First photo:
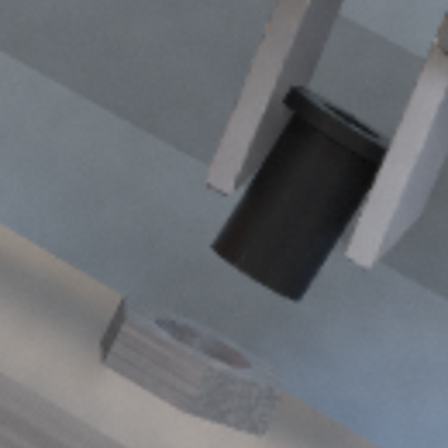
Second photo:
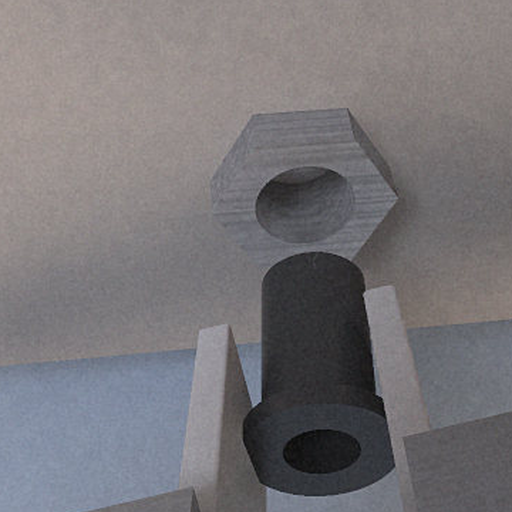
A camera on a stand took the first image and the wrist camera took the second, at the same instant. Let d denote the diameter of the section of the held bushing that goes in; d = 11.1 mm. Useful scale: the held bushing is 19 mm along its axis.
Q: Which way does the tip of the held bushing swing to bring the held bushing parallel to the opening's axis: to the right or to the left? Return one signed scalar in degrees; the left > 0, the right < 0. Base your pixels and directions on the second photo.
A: +5
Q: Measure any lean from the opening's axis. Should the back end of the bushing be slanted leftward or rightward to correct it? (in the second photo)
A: It should be slanted rightward.
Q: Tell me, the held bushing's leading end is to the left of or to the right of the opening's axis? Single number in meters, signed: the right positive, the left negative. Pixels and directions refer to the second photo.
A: -0.001
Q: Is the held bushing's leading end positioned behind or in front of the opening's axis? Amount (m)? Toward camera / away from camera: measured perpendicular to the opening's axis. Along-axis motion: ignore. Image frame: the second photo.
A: Behind, 0.004 m
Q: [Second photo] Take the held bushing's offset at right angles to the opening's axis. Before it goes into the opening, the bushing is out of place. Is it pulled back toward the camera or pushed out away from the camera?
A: Pushed out
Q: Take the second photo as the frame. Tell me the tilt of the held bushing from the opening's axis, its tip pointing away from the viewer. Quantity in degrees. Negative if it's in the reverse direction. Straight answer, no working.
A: -4
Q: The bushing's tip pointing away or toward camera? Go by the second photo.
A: toward
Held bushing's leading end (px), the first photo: (255, 273)
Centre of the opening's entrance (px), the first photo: (203, 343)
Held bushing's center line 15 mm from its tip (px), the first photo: (331, 152)
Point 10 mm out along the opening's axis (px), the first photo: (245, 258)
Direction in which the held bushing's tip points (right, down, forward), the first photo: [-0.53, 0.85, 0.00]
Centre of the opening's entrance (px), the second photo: (305, 205)
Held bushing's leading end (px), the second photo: (313, 287)
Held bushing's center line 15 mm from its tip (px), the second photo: (319, 413)
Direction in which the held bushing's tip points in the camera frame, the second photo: [-0.04, -0.58, 0.82]
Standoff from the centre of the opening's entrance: 0.008 m
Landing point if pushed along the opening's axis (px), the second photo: (304, 232)
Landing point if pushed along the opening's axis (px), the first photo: (220, 344)
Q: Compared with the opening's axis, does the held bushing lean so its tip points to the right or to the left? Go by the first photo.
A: Left
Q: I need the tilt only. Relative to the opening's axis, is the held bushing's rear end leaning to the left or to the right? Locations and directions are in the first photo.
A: Right
